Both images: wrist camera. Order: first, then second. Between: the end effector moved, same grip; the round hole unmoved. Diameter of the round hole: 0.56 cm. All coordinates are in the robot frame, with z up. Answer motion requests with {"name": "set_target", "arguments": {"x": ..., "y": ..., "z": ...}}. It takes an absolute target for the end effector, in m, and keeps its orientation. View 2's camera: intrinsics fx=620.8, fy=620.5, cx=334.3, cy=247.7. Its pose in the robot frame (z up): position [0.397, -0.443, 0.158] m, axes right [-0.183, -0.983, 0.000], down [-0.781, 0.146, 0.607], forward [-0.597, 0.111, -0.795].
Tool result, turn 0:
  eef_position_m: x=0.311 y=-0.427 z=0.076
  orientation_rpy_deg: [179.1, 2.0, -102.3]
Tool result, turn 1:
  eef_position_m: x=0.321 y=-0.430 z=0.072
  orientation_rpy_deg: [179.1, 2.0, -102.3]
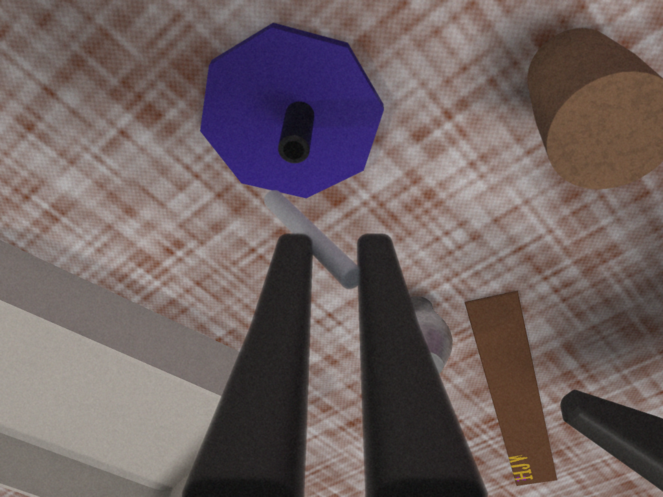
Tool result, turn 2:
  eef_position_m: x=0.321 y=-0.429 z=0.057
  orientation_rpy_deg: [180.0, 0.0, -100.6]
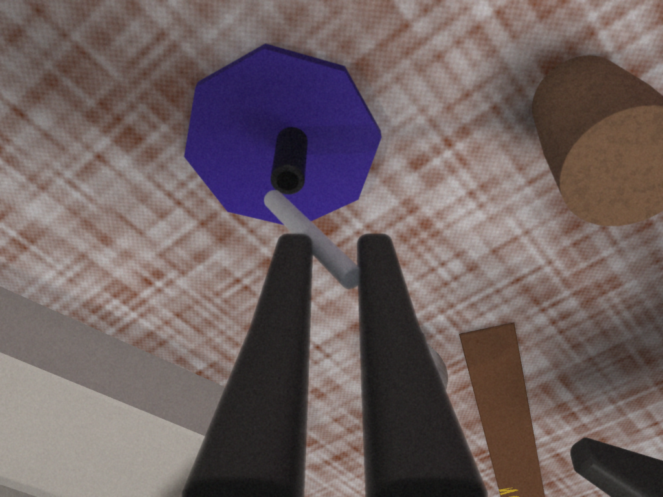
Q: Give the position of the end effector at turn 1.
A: x=0.321 y=-0.430 z=0.072
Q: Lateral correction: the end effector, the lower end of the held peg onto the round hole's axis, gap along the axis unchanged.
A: {"name": "set_target", "arguments": {"x": 0.321, "y": -0.432, "z": 0.057}}
